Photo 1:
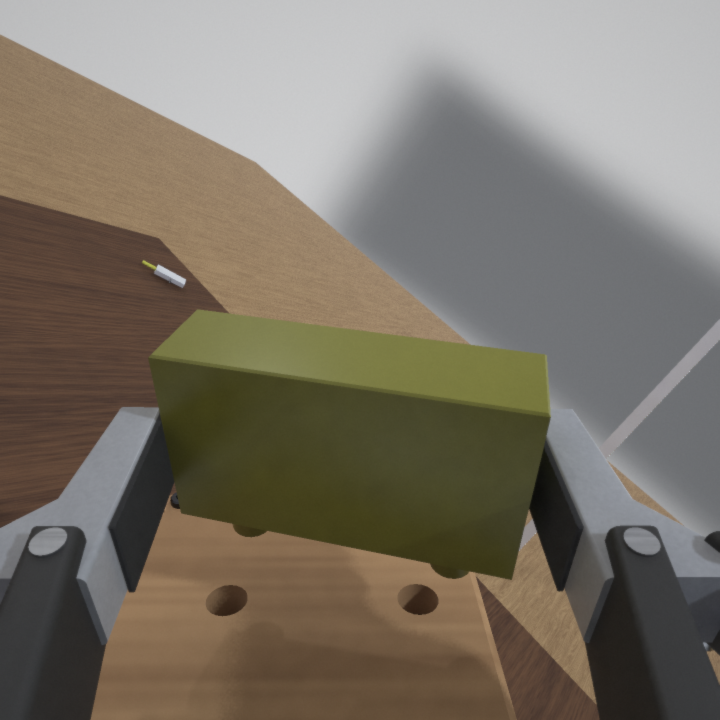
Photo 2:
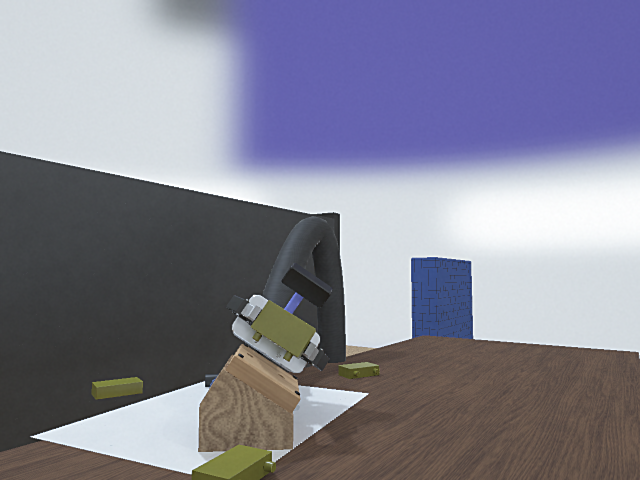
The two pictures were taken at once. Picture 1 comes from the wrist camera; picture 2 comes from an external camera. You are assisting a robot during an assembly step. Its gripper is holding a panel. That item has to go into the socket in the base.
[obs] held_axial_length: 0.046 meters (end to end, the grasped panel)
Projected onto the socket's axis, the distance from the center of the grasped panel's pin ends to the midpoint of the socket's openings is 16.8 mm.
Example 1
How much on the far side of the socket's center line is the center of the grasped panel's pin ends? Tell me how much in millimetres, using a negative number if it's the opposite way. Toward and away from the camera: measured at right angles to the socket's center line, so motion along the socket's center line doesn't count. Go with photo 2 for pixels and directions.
1.2
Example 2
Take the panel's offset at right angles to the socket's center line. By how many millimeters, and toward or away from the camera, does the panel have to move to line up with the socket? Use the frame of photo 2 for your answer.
1.2 mm toward the camera.
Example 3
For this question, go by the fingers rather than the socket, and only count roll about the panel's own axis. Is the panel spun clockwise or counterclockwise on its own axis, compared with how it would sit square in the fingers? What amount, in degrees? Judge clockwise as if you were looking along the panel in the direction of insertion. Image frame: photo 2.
Clockwise, 14°
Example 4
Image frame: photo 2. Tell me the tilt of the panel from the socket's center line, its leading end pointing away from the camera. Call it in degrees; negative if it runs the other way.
-11
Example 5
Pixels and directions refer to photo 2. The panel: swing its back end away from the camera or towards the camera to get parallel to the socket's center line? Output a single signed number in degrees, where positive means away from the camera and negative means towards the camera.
-11
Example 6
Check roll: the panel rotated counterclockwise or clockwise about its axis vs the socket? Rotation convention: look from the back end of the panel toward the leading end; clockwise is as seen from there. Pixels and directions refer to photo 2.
Clockwise
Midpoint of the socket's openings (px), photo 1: (322, 599)
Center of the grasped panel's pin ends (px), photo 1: (348, 542)
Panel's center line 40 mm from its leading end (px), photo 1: (349, 382)
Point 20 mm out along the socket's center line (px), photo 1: (321, 524)
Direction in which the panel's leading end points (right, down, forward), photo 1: [-0.01, 0.84, 0.54]
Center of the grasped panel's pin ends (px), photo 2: (270, 350)
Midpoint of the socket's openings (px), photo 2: (265, 365)
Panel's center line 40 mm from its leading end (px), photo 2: (289, 319)
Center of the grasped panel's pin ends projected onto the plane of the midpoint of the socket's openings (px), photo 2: (261, 362)
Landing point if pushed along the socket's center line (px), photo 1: (348, 605)
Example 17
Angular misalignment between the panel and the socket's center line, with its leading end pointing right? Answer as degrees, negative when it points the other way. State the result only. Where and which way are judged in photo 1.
0
